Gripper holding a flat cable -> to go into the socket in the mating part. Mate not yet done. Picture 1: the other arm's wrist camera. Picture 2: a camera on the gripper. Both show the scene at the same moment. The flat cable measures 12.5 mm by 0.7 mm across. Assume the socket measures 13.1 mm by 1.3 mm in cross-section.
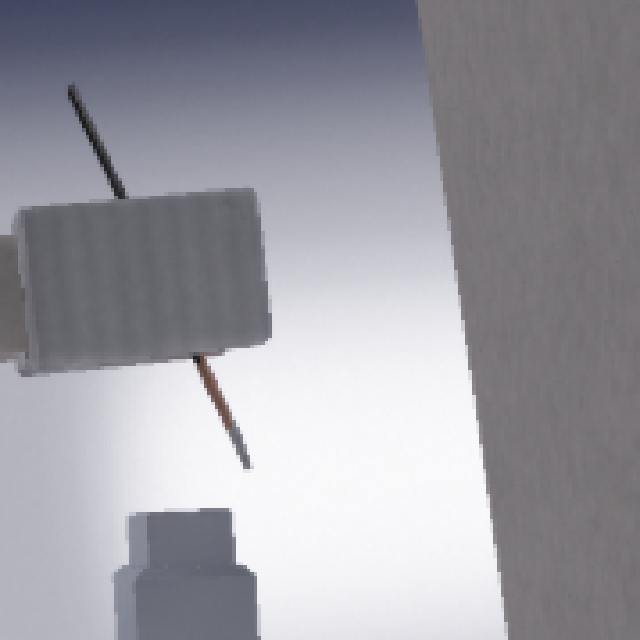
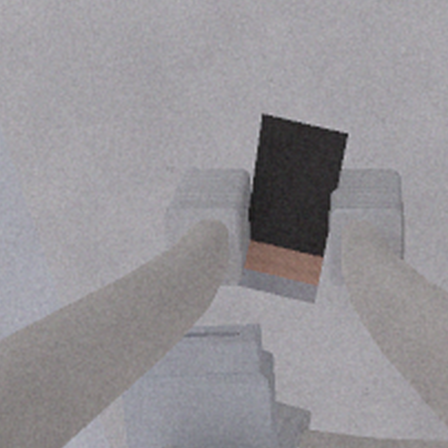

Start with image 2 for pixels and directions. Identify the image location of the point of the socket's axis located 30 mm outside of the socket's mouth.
x=180, y=147

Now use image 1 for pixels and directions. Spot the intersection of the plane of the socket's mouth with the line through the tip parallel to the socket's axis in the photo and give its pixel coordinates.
x=247, y=506

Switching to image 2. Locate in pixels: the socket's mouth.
x=196, y=334

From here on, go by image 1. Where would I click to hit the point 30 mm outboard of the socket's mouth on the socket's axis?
x=158, y=184

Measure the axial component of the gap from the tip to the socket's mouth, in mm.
4.6

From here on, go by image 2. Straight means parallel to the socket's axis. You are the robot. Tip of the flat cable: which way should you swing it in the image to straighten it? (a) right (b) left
a

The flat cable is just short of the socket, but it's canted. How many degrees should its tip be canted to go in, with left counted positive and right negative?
-9°

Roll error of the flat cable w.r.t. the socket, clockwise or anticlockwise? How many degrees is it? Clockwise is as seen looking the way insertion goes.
8 deg clockwise

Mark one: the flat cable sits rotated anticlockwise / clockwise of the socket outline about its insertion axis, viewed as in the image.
clockwise

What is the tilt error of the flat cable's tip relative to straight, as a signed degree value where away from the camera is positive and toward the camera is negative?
+25°

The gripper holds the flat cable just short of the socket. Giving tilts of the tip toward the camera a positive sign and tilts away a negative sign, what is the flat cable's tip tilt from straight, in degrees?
-25°

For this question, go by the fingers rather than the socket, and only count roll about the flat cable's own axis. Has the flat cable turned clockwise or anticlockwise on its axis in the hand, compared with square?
Clockwise

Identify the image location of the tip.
x=276, y=293

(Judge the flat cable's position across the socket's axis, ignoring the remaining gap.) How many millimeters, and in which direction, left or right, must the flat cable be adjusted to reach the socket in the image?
13.0 mm, left

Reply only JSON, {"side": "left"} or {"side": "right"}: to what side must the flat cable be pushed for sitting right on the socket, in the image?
{"side": "left"}

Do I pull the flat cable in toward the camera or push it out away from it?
Pull it in toward the camera, 3.2 mm.

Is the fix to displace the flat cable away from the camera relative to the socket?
No

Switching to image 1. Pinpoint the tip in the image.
x=244, y=454

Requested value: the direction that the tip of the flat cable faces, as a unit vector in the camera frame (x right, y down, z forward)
[0.41, 0.85, 0.33]

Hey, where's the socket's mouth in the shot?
x=177, y=510

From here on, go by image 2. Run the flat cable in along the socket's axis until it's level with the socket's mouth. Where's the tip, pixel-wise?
x=278, y=320

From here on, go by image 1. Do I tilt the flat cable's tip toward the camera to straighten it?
Yes.

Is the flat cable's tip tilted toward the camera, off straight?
No.

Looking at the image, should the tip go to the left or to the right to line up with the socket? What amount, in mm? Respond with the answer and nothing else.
6.3 mm left

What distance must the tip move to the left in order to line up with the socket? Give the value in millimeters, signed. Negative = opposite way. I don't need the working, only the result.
6.3
